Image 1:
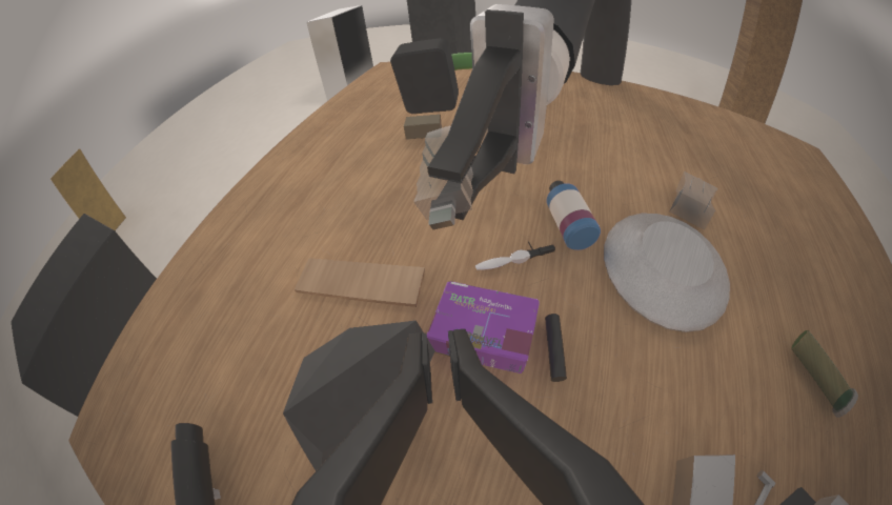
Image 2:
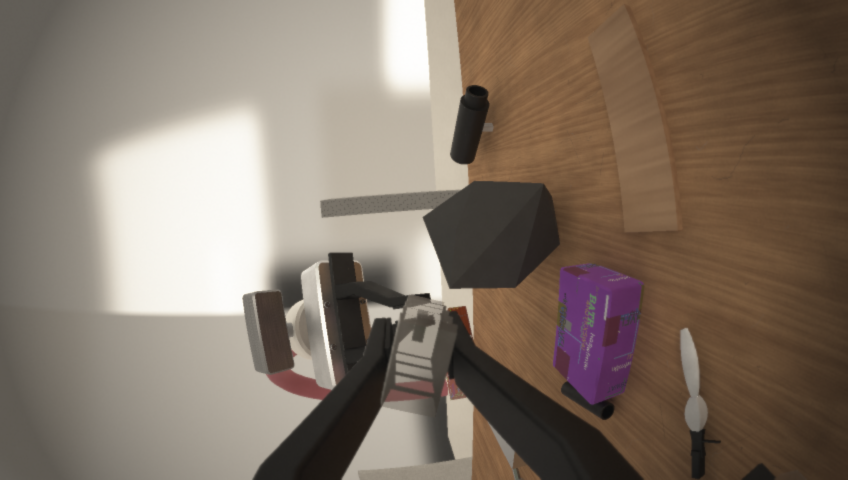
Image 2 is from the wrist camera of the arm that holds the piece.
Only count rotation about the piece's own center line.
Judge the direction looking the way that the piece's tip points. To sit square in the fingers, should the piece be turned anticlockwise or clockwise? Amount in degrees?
Anticlockwise, 18 degrees
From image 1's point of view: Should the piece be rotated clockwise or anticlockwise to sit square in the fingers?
Clockwise
